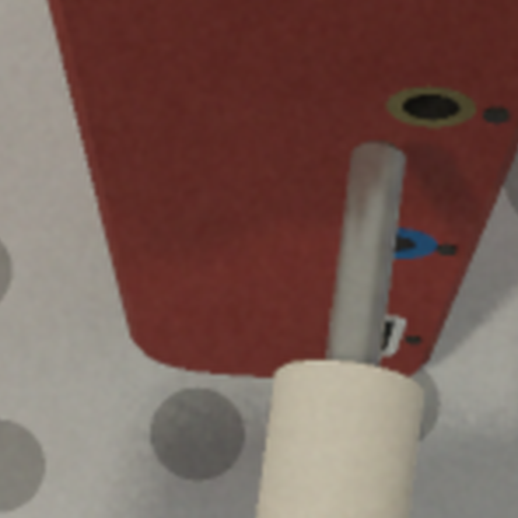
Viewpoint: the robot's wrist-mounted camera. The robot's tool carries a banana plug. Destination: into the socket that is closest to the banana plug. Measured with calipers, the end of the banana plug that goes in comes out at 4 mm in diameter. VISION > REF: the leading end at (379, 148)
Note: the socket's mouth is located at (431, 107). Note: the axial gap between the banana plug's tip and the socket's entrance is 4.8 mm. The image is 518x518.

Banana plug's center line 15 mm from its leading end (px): (354, 345)
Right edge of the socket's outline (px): (460, 108)
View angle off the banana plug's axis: 65.4°
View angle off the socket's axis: 65.2°
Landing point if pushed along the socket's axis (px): (382, 85)

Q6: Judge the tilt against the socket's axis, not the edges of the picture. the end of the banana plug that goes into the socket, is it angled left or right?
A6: right

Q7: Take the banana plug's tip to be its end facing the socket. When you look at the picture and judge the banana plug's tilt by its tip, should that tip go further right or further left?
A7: The tip should go further left.

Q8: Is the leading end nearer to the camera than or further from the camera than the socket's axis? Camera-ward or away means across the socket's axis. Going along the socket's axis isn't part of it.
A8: Nearer
